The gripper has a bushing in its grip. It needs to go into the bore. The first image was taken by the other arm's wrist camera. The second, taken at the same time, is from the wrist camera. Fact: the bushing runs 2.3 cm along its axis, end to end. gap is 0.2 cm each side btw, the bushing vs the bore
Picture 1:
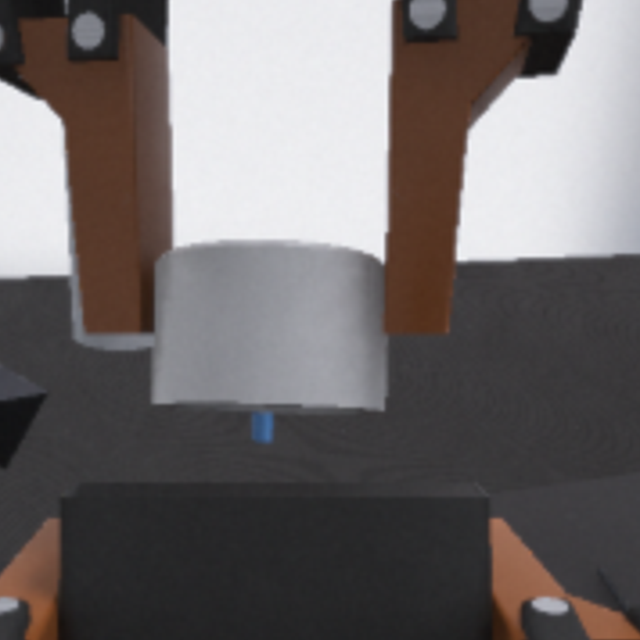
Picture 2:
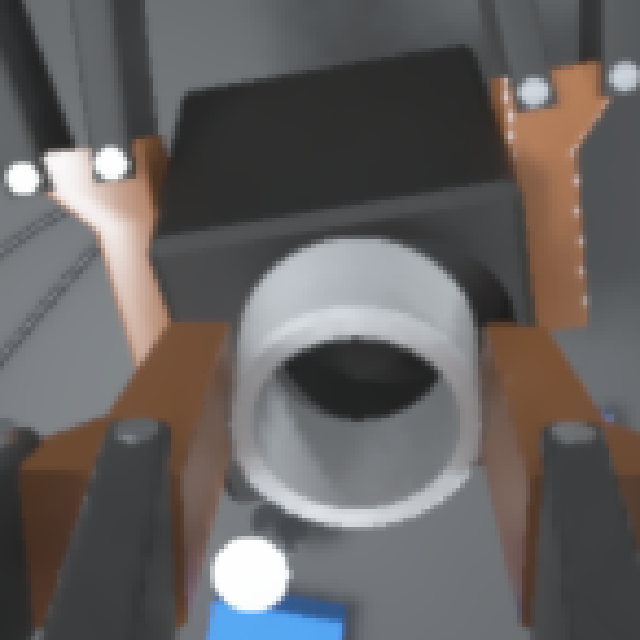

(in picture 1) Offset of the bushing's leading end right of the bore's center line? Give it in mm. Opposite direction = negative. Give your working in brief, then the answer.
Leading end at (268, 409), bore at (234, 495)
Gap along the axis ≈ 13.0 mm
Pushed straight in, it lands at (268, 491)
Its miss has a component of 34.5 px right
Scale that way ≈ 6.2 px/mm
Offset = 34.5 / 6.2 = 5.6 mm
=> 5.6
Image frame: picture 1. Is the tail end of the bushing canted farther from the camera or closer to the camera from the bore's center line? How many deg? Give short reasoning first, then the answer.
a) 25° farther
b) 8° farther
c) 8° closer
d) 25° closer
Leading end at (268, 409)
20 mm back along its center line: (272, 280)
If it were straight, that would be at (269, 284)
The difference has a component of 5.3 px closer to the camera
At about 1.99 px/mm, that's 5.3 / 1.99 = 2.7 mm
Its tail end leans asin(2.7 / 20) = 8° that way, so its leading end points farther from the camera
=> c
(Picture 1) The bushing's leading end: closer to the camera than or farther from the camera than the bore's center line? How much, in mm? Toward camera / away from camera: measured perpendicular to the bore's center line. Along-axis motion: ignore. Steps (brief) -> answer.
Picture 1: leading end at (268, 409), bore at (234, 495)
Picture 2: leading end at (357, 344), bore at (398, 339)
Let g be the gap along the axis, d the offset away from picture 1's camera, and s the offset to the right in picture 1
s ≈ 5.6 mm
In picture 1 it looks 13.7 mm out along the axis: 1.0 g - 0.08 d = 13.7
In picture 2 it looks 0.1 mm out along the axis: 0.6 g + 0.8 d + 0.06 s = 0.1
Solving: g = 12.9 mm, d = -10.0 mm
=> 10.0 mm closer
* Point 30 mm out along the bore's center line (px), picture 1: (235, 320)
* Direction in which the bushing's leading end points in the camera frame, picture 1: [-0.03, 1.00, 0.06]
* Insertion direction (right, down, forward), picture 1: [0.00, 1.00, -0.07]
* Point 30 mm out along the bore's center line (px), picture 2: (413, 461)
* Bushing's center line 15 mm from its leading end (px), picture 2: (356, 396)
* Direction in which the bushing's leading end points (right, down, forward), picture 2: [-0.01, -0.45, 0.89]
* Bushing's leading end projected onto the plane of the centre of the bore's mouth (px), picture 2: (354, 297)
